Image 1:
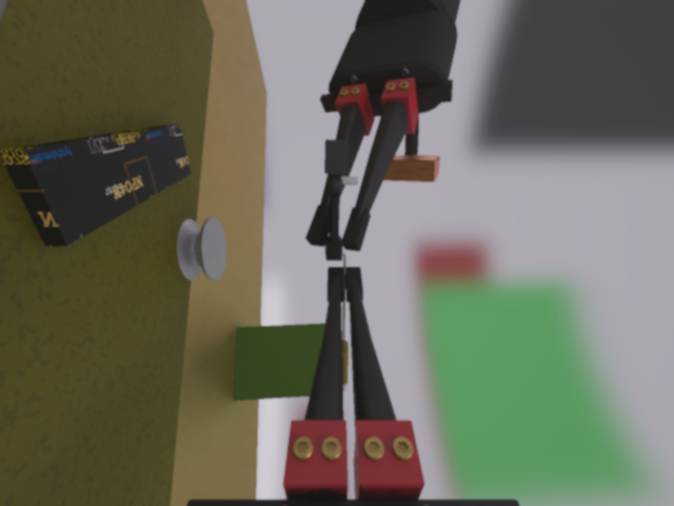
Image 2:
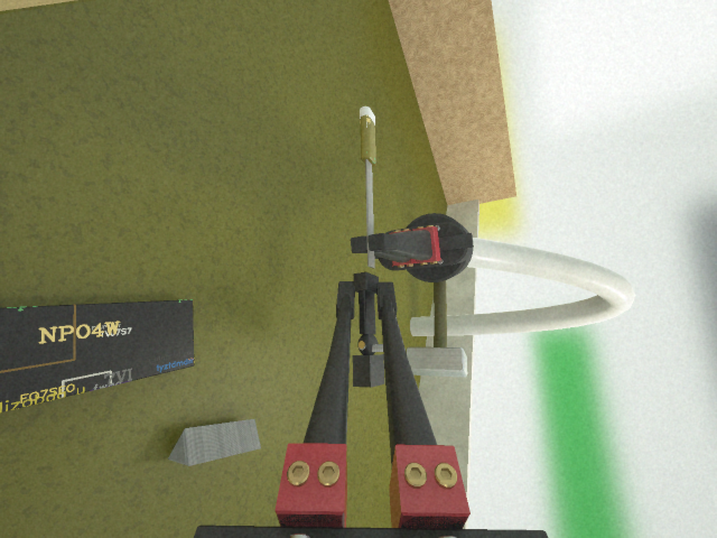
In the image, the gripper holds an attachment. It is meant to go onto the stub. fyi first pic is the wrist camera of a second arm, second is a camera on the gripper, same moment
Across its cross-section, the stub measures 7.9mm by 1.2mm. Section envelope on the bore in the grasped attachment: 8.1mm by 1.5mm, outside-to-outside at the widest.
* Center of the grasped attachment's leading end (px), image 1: (333, 256)
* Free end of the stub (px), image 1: (344, 256)
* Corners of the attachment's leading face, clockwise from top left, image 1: (324, 252), (339, 252), (342, 261), (326, 261)
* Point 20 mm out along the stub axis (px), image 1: (344, 222)
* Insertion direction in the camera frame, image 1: [0.00, 0.94, 0.35]
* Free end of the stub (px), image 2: (371, 267)
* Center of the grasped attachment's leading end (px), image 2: (366, 275)
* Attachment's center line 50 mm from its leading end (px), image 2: (368, 367)
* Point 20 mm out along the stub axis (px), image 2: (372, 304)
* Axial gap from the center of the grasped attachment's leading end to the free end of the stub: 2.6 mm
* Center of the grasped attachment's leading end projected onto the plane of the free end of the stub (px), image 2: (366, 270)
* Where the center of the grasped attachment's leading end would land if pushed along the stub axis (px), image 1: (333, 260)
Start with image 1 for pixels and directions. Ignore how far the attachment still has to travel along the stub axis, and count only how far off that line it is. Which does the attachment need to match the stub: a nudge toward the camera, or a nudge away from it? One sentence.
It needs a nudge away from the camera.
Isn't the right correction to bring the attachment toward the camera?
No
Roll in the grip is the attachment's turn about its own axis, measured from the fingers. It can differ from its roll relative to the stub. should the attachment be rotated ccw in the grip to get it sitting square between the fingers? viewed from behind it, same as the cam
no
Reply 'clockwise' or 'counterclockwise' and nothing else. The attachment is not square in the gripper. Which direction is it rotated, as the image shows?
counterclockwise
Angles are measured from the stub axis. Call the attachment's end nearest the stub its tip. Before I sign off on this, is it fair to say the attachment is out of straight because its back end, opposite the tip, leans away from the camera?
Yes
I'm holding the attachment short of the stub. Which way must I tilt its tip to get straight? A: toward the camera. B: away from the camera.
B
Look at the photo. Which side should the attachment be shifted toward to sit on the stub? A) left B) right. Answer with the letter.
B
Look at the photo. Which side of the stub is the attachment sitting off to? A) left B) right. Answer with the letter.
A
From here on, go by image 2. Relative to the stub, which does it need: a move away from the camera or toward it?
toward
